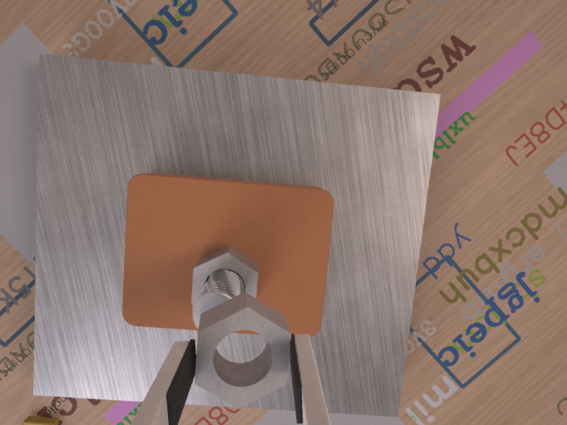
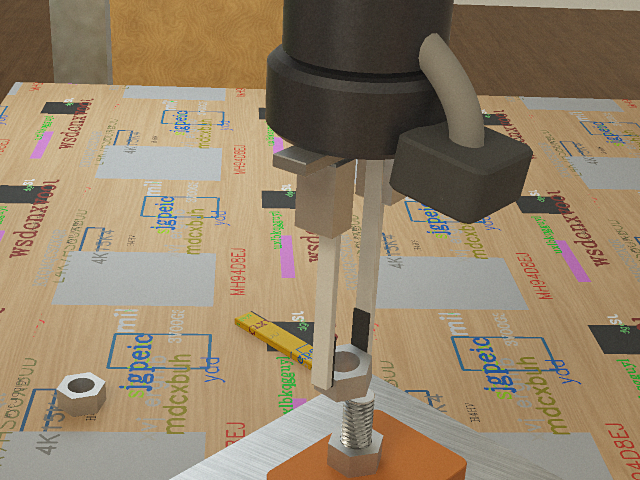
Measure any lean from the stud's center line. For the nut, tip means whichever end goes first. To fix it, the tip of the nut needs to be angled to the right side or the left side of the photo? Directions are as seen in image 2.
It needs to be angled to the left side.

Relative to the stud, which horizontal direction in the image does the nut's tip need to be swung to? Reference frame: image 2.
Left

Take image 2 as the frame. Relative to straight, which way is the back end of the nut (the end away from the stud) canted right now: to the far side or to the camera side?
Camera side

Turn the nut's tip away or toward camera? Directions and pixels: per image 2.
toward

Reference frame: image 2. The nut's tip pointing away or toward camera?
away

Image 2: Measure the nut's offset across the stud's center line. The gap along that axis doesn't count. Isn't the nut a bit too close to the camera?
Yes

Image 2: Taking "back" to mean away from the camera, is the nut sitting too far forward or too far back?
too far forward

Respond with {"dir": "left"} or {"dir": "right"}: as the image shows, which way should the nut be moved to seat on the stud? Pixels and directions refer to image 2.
{"dir": "right"}

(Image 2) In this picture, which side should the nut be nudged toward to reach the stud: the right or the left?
It should be nudged toward the right.
